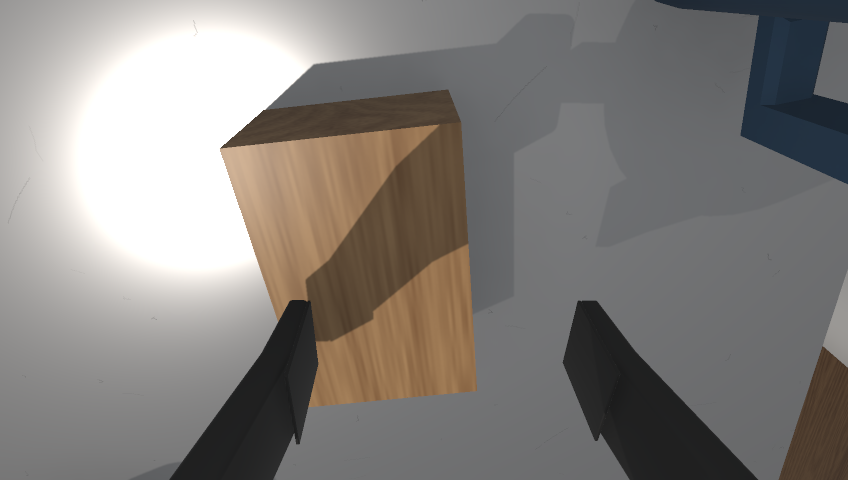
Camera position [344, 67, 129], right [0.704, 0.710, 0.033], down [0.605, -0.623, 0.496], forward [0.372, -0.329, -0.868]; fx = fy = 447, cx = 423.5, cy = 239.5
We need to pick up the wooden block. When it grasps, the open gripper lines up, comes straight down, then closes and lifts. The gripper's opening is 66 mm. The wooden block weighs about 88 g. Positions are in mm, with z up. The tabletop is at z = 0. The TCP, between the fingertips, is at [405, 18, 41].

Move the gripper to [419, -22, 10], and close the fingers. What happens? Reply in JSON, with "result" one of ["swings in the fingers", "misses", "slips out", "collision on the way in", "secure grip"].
{"result": "secure grip"}

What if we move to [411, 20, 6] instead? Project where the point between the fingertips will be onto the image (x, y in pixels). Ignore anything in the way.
[453, 267]

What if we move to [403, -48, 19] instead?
[297, 391]

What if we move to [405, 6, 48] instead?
[412, 378]
